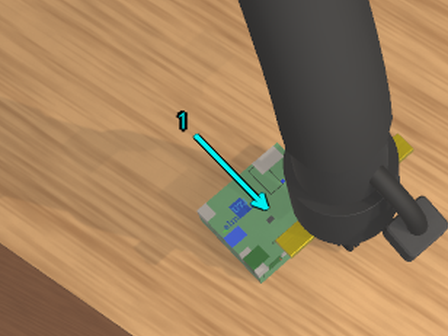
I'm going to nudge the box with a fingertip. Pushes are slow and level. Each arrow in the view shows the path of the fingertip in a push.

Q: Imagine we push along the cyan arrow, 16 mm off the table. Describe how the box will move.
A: It slides along with almost no turn.
